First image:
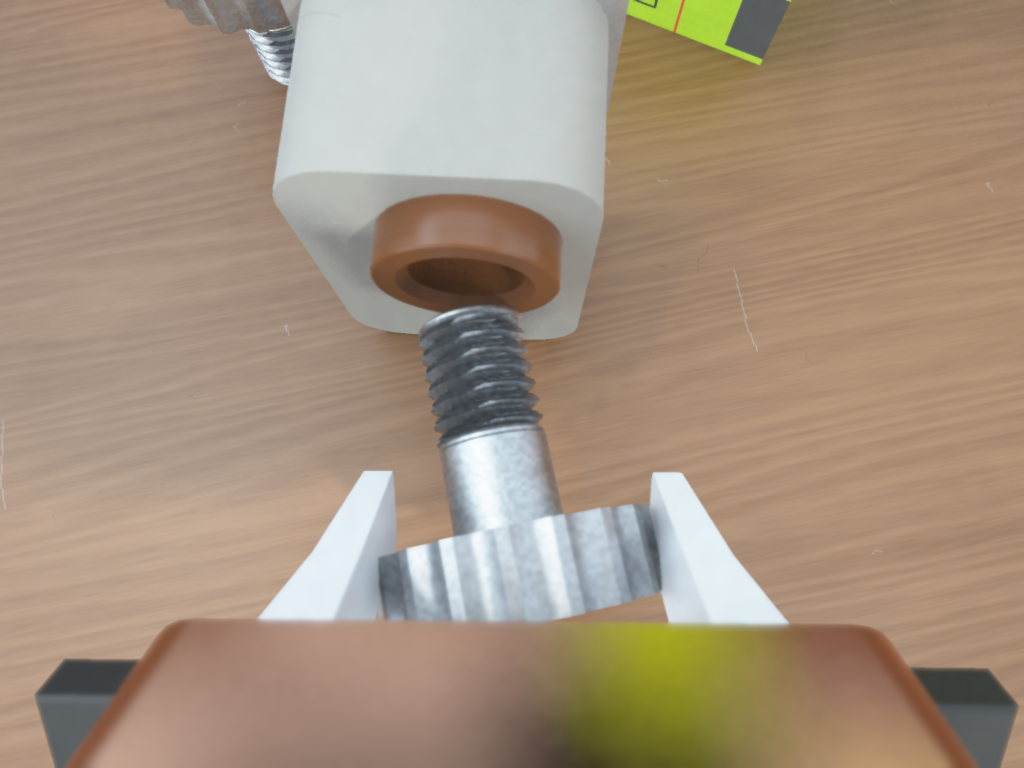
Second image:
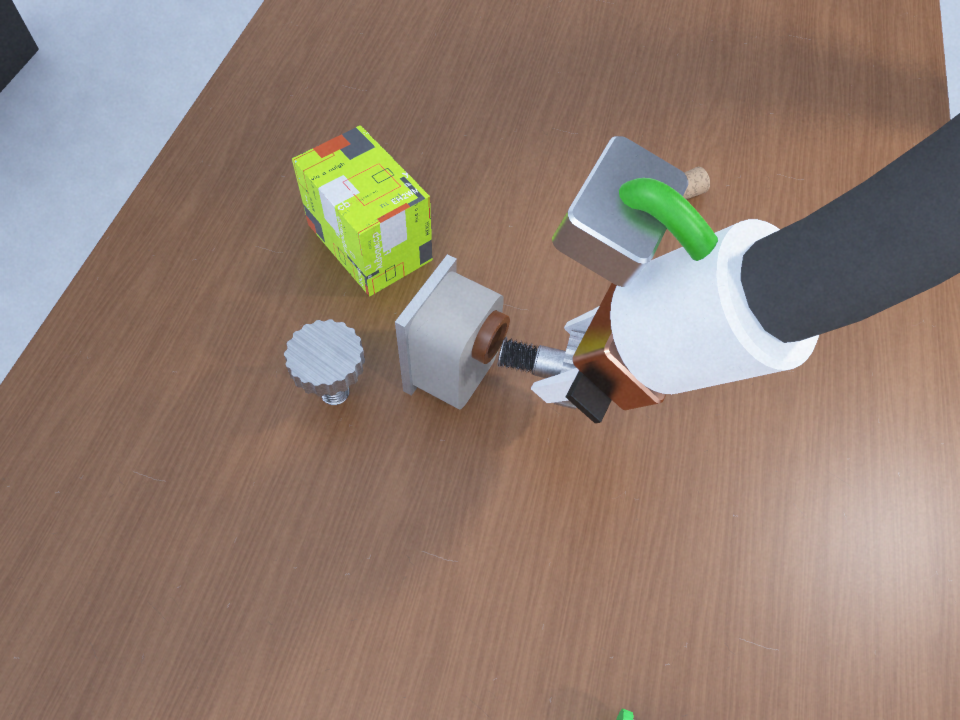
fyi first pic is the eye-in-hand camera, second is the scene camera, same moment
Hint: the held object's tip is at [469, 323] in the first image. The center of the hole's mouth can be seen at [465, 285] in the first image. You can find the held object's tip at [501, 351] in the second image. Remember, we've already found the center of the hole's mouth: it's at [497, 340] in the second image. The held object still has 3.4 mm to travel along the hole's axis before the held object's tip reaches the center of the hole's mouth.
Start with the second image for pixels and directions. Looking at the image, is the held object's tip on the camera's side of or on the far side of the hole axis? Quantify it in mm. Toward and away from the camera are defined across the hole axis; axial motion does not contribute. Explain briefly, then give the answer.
The second image: tip at [501, 351], hole at [497, 340]
The first image: tip at [469, 323], hole at [465, 285]
Let g be the gap along the axis, d the offset away from the second image's camera, and s the offset downward in the second image
s ≈ 5.0 mm
In the second image it looks 5.4 mm out along the axis: 0.97 g + 0.23 d = 5.4
In the first image it looks 1.2 mm across the axis (right is positive): 0.58 d - 0.81 s = 1.2
Solving: g = 3.4 mm, d = 9.1 mm
Answer: Far side, 9.1 mm

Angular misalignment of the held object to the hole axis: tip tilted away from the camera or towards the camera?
Towards

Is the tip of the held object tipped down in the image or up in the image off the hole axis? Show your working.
Tip at [501, 351]
30 mm back along its center line: [548, 362]
If it were straight, that would be at [543, 373]
The difference has a component of 11.1 px up in the image
At about 1.62 px/mm, that's 11.1 / 1.62 = 6.9 mm
Its back end leans asin(6.9 / 30) = 13° that way, so its tip points down in the image
Answer: Down

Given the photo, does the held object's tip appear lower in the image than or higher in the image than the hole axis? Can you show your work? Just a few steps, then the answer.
Tip at [501, 351], hole at [497, 340]
Gap along the axis ≈ 3.4 mm
Pushed straight in, it lands at [496, 349]
Its miss has a component of 8.1 px down in the image
Scale that way ≈ 1.61 px/mm
Offset = 8.1 / 1.61 = 5.0 mm
Answer: Lower
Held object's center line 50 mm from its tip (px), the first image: [523, 597]
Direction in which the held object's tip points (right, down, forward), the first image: [-0.20, -0.95, 0.25]
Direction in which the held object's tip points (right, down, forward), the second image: [-0.96, -0.23, 0.13]
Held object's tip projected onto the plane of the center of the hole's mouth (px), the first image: [470, 306]

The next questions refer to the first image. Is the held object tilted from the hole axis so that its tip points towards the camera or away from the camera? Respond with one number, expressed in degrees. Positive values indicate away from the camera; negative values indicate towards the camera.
2

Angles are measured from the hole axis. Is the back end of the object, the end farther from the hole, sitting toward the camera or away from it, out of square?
Toward the camera
